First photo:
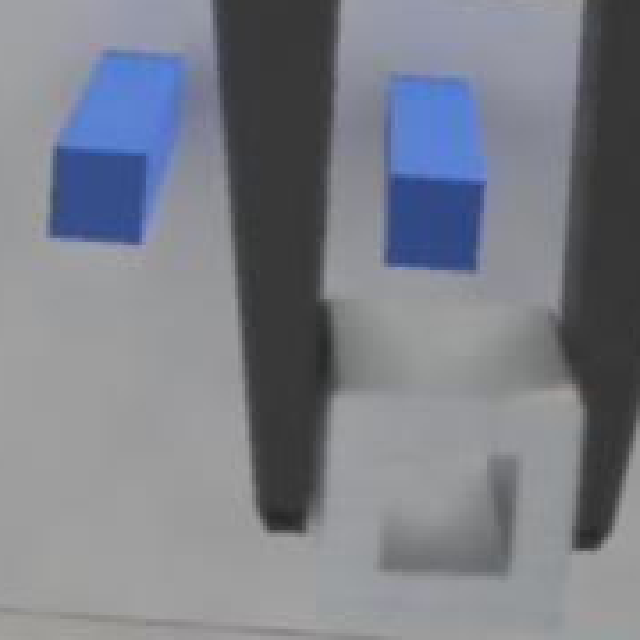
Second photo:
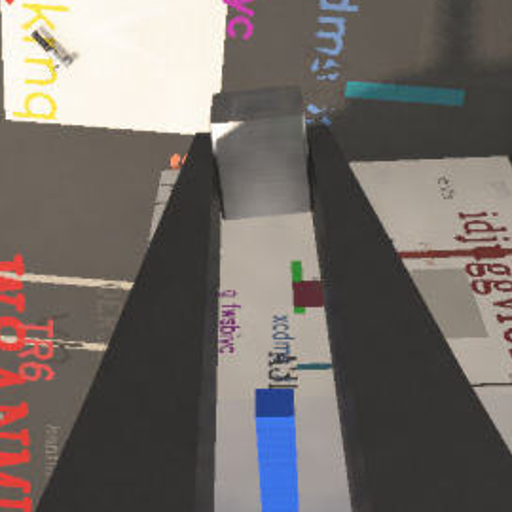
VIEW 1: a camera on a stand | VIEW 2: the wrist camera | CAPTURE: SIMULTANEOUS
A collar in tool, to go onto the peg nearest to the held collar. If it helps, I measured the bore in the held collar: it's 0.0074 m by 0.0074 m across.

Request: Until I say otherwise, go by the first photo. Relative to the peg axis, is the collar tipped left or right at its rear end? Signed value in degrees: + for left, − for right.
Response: -3
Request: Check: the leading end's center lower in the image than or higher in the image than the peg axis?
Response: lower
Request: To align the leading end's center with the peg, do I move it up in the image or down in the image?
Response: up
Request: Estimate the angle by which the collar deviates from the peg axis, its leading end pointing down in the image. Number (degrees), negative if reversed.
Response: -6
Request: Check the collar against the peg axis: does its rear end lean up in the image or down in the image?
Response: down
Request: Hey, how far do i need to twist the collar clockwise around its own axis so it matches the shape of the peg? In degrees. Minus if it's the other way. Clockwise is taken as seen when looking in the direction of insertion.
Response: 1
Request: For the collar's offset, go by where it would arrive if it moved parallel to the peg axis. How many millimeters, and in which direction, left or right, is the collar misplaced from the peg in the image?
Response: 0.8 mm, left
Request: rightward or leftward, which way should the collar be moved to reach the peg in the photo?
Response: rightward
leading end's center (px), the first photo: (430, 409)
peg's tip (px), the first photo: (434, 223)
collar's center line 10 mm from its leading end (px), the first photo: (442, 473)
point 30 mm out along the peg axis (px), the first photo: (441, 324)
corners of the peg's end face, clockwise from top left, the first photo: (391, 173), (485, 181), (476, 273), (383, 265)
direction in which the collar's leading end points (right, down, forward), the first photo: [-0.06, -0.31, 0.95]
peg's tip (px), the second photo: (274, 402)
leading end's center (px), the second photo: (267, 197)
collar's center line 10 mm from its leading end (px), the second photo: (260, 138)
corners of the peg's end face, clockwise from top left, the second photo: (255, 389), (293, 388), (294, 416), (255, 417)
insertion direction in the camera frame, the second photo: [0.07, 0.90, 0.43]
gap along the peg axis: 39.9 mm
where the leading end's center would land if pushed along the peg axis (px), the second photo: (277, 390)
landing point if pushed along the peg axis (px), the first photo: (422, 262)
